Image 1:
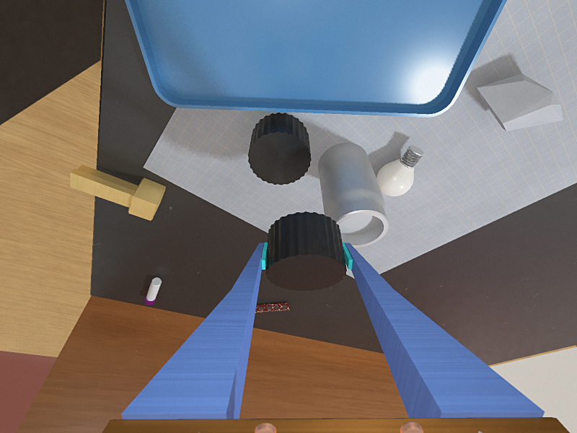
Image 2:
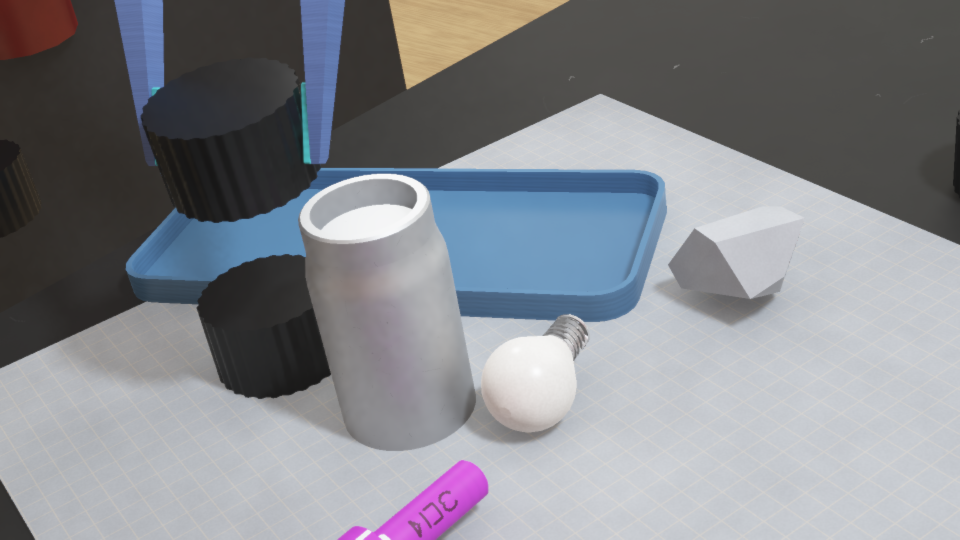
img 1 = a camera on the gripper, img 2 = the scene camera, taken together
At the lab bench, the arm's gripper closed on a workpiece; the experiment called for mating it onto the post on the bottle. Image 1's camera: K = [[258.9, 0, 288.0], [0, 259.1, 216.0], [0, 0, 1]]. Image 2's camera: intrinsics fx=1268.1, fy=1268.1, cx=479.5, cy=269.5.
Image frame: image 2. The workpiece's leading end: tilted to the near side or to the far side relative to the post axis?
Far side

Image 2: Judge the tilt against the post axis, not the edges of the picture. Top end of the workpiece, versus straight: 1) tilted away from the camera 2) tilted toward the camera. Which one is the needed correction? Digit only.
1
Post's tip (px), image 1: (359, 231)
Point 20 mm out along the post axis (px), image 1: (365, 253)
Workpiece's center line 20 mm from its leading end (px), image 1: (305, 260)
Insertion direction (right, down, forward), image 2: [0.15, 0.83, 0.53]
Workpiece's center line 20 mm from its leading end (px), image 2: (228, 125)

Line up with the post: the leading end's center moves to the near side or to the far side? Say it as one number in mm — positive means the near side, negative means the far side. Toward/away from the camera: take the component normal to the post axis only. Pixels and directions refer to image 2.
23.8
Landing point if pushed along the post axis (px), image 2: (251, 198)

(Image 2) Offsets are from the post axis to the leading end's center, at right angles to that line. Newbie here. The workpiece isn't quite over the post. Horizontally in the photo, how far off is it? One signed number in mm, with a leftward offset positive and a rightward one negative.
+34.0 mm

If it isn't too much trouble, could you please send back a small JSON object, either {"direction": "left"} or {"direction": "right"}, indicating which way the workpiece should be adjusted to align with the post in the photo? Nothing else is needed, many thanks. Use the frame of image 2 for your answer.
{"direction": "right"}
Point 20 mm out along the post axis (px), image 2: (350, 149)
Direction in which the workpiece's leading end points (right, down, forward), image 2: [0.17, 0.79, 0.59]
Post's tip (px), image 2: (363, 205)
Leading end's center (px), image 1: (304, 234)

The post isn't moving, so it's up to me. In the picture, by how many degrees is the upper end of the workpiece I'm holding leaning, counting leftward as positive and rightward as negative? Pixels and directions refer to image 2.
2°

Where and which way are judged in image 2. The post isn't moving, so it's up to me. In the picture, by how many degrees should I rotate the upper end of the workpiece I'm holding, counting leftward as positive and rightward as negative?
-2°
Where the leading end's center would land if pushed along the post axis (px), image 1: (303, 226)
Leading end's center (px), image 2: (246, 178)
